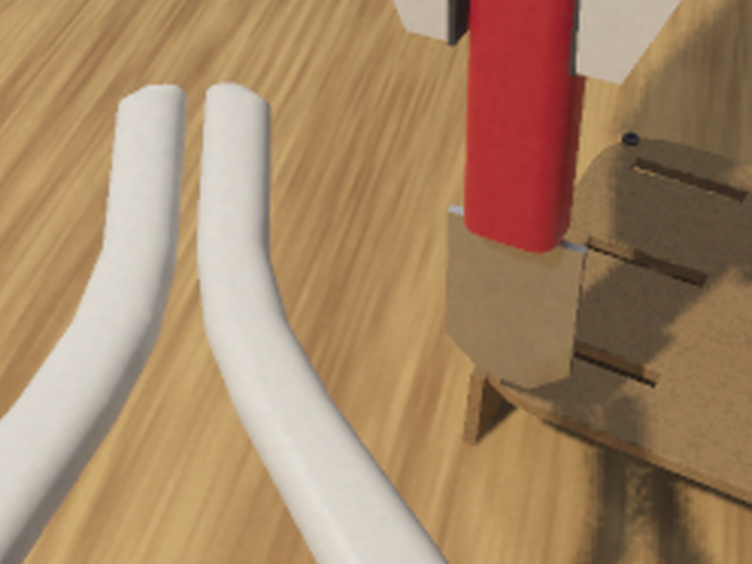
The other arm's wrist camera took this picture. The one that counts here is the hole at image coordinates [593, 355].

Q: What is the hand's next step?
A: Tilt the held part's top 2.5° right and 4.1° farther from the camera, pivoting on its leading end. Shift the held part 16 mm right and 21 mm farther from the camera. Then guide it straight in.
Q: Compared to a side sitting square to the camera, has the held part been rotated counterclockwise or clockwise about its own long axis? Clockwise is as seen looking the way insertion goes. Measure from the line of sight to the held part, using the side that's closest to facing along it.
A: clockwise
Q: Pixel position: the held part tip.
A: (505, 378)
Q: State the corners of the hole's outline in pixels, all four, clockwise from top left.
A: (535, 325), (661, 372), (654, 387), (527, 338)
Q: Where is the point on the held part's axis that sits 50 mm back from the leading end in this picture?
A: (519, 180)
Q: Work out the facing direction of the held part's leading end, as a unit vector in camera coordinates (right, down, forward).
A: [0.05, 0.74, 0.68]
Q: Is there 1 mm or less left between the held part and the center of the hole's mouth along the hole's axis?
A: no
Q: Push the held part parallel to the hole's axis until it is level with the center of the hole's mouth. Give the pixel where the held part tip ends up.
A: (500, 415)
